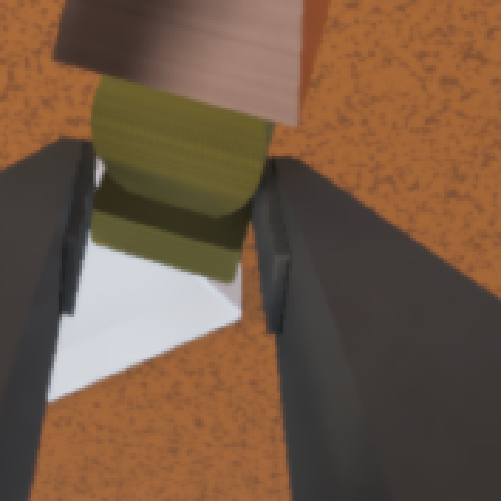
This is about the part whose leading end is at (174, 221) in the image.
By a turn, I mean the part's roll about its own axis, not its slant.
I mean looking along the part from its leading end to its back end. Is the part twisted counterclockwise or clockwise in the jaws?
Counterclockwise
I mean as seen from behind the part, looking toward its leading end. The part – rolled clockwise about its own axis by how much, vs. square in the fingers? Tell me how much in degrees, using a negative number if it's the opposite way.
13
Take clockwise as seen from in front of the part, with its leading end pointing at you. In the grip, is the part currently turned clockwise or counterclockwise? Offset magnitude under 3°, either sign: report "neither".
Counterclockwise
